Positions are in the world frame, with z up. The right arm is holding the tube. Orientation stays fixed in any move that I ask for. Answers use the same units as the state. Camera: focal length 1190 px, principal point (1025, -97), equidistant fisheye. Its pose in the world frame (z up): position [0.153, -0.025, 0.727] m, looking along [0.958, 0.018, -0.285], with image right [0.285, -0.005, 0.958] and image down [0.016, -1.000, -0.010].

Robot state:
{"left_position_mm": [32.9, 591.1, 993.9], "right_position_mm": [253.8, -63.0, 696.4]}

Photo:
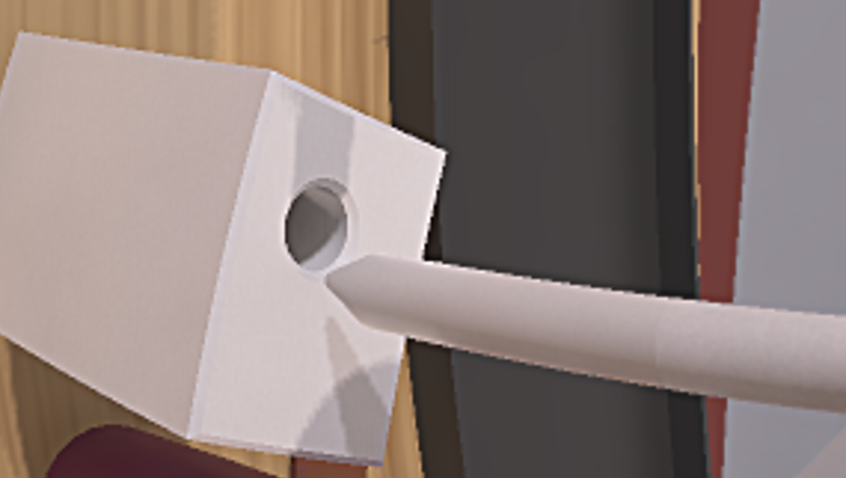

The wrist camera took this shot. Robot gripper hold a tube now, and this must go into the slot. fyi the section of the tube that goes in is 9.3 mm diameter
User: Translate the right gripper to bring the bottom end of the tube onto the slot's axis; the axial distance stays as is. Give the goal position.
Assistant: [255.8, -57.5, 696.4]
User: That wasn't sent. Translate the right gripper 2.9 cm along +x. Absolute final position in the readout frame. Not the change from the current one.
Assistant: [282.8, -63.0, 696.4]
